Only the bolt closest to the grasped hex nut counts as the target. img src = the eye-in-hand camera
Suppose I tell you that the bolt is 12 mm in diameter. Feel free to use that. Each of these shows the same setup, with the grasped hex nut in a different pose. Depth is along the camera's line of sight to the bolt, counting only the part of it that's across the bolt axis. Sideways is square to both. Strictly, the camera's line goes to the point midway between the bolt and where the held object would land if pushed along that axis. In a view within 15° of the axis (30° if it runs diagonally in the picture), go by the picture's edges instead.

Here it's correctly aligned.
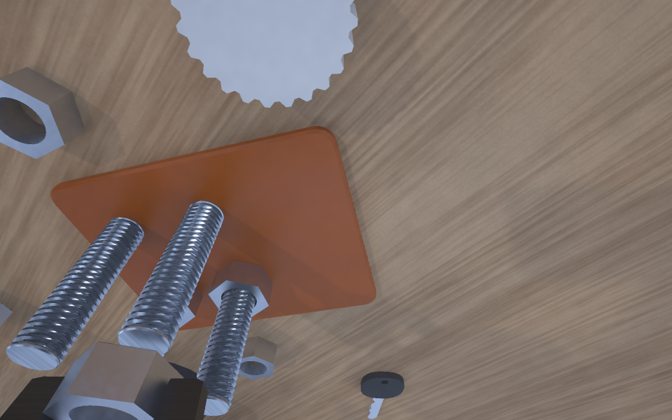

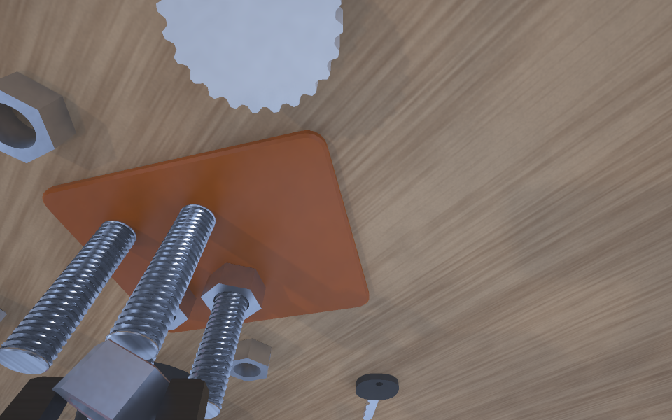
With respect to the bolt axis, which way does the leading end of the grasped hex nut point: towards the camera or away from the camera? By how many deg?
13° towards

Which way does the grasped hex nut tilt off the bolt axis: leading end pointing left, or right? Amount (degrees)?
17° right

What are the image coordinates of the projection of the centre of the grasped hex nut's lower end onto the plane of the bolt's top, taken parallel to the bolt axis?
[150, 345]

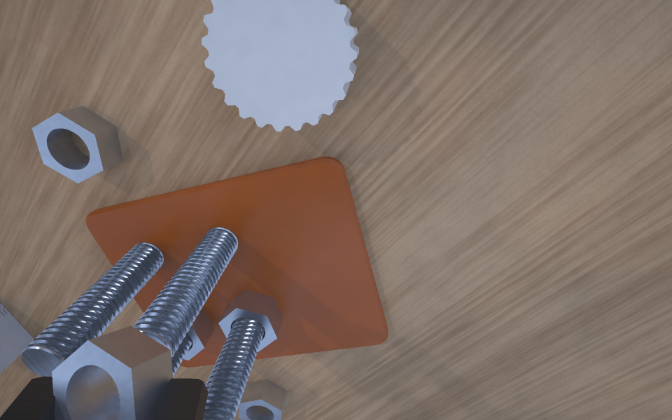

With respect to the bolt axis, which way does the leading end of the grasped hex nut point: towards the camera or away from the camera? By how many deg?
18° away

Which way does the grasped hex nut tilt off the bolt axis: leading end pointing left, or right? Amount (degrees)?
26° right

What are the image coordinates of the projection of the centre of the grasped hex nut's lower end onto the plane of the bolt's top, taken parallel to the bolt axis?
[154, 350]

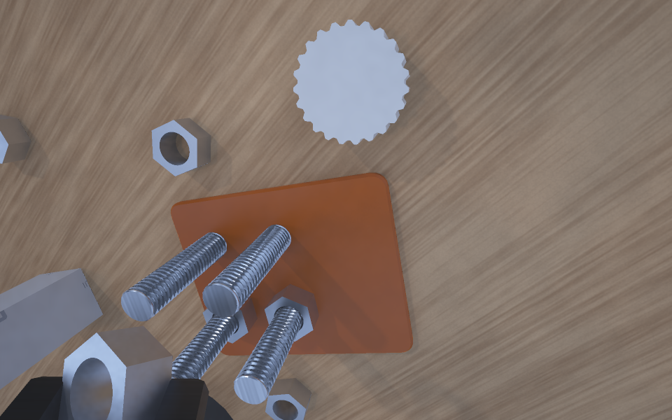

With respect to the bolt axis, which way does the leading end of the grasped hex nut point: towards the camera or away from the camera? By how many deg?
11° away

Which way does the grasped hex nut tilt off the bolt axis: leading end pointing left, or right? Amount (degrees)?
29° right

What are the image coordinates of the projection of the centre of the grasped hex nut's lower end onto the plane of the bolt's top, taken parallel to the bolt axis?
[214, 300]

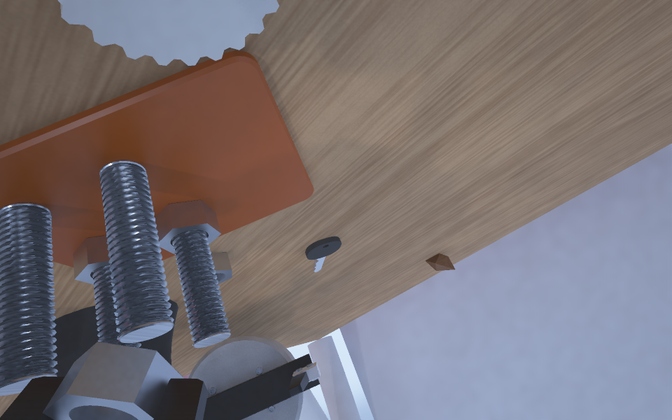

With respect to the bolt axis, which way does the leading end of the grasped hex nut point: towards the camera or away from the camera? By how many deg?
17° away

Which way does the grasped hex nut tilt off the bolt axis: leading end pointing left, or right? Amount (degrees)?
29° right

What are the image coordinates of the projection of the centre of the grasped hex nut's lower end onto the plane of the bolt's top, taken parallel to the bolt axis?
[127, 336]

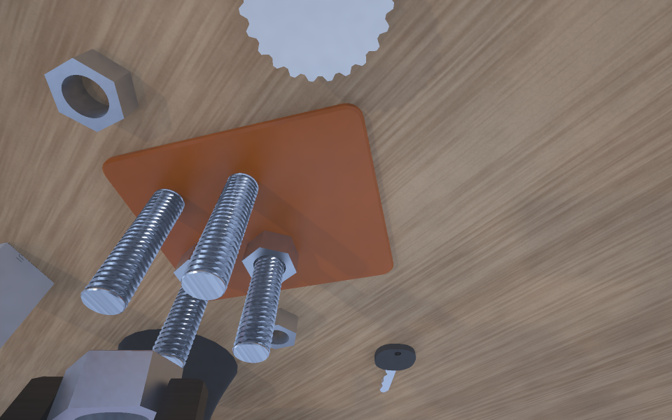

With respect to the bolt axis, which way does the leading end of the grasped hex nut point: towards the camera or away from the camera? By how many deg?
4° towards

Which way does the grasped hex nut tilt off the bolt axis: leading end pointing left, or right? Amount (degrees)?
11° left

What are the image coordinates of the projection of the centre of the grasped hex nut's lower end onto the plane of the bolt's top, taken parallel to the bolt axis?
[167, 287]

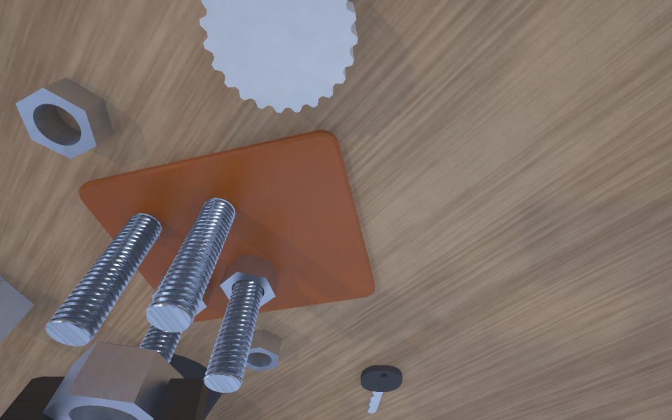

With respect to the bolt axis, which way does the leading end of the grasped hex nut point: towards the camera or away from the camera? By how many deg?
1° towards

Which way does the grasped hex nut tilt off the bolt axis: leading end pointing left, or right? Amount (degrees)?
1° left

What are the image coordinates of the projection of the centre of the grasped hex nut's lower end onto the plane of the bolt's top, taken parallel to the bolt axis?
[161, 308]
